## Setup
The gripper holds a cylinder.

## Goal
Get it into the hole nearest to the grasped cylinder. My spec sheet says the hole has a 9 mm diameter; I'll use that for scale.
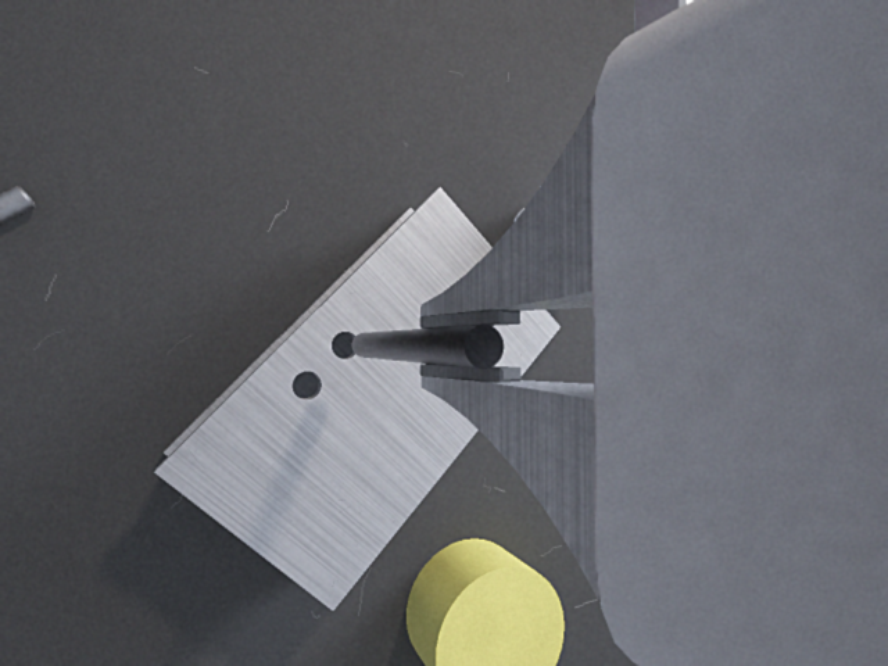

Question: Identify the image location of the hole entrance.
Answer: [345, 345]
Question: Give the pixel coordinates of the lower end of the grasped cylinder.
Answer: [364, 345]
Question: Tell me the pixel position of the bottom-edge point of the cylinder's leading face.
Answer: [364, 357]
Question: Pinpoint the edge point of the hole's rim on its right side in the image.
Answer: [359, 345]
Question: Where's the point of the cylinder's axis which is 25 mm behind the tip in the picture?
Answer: [391, 345]
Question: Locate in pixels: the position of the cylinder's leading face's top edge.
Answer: [364, 332]
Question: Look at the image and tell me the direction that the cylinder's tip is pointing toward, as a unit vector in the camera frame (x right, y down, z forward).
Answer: [-0.40, 0.02, 0.92]
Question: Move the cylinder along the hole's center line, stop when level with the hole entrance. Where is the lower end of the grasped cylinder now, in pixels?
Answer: [347, 345]
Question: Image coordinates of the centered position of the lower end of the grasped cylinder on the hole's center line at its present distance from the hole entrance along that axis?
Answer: [361, 345]
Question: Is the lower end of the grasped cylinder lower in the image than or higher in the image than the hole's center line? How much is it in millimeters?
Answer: 0.0 mm
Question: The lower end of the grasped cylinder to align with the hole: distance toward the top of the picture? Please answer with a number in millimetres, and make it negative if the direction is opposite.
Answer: 0.0
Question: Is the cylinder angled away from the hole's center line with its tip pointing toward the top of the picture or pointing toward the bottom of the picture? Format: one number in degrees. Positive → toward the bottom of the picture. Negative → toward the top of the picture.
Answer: 0
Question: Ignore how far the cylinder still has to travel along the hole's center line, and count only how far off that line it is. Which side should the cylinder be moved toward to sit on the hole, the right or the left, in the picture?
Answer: left
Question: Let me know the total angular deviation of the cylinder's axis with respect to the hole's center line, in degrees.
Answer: 0 deg
